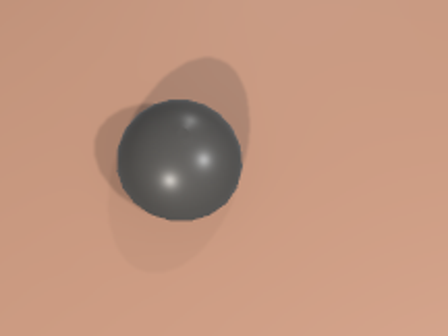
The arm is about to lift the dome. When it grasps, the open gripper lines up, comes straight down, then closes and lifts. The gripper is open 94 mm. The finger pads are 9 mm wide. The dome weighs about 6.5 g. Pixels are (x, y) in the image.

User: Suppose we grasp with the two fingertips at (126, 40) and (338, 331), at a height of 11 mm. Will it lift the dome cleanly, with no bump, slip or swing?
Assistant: No.
